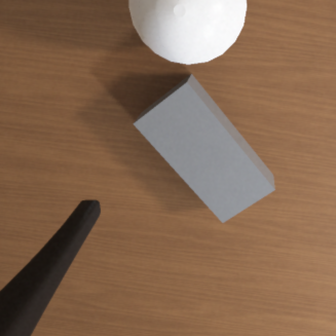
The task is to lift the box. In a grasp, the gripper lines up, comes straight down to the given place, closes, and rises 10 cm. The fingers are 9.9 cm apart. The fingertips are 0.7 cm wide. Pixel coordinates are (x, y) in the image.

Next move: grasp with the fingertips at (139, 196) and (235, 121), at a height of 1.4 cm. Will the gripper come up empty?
No.
